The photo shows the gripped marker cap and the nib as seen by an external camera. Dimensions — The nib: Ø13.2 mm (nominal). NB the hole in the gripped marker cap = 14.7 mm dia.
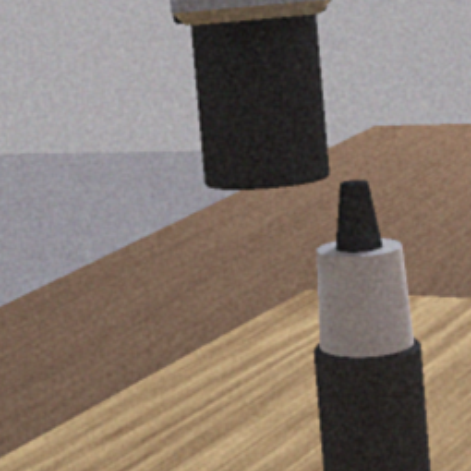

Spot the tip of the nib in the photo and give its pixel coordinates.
[354, 182]
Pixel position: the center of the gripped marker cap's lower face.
[267, 180]
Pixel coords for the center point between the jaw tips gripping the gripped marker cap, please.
[248, 15]
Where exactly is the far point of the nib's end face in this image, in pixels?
[353, 180]
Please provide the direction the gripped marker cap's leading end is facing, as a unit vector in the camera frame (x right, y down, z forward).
[0.09, 0.99, 0.06]
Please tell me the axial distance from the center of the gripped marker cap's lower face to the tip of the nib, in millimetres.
1.1 mm
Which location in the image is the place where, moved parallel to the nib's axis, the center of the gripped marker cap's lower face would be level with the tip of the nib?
[267, 188]
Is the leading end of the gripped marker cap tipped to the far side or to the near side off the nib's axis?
near side
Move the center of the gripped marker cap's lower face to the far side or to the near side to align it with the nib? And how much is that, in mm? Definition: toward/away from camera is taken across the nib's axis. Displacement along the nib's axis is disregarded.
near side, 0.4 mm
